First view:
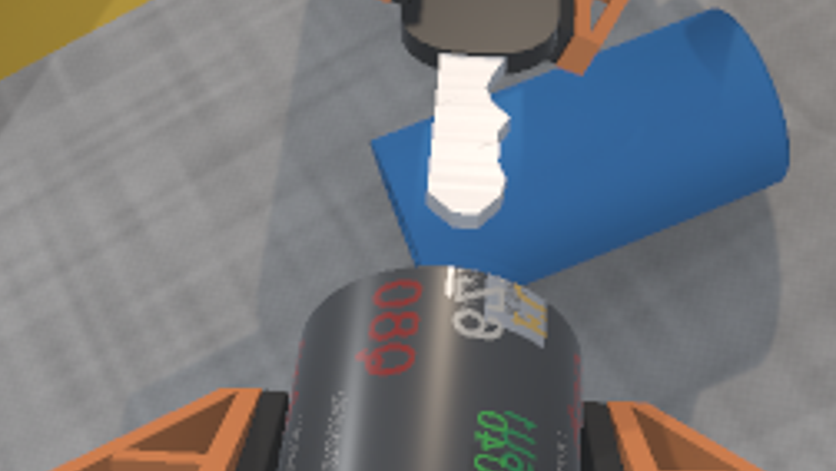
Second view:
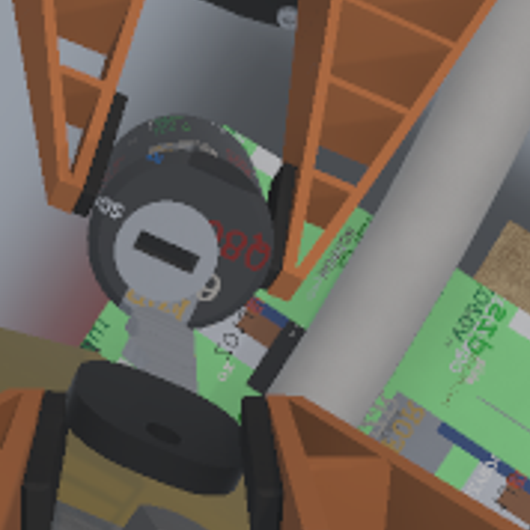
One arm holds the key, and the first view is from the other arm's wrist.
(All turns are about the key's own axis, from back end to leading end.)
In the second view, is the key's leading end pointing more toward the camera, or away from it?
Away
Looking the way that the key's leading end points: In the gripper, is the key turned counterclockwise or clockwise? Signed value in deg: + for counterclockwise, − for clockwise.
-22
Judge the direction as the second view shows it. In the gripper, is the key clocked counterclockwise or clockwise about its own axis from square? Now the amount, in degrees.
Clockwise, 22 deg
